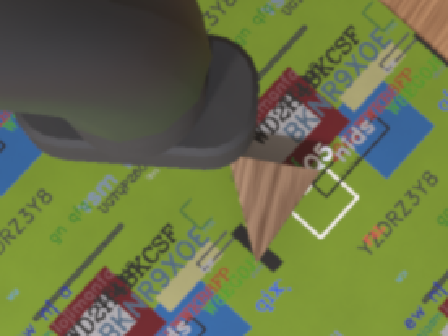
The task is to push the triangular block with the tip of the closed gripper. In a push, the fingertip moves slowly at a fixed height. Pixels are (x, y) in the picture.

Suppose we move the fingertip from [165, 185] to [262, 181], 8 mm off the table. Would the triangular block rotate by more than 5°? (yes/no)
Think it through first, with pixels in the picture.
In the picture, it goes mostly right.
The center of mass is at [268, 197].
The push's line passes above the center of mass.
Pushing right, above the center of mass, turns it clockwise.
Answer: yes
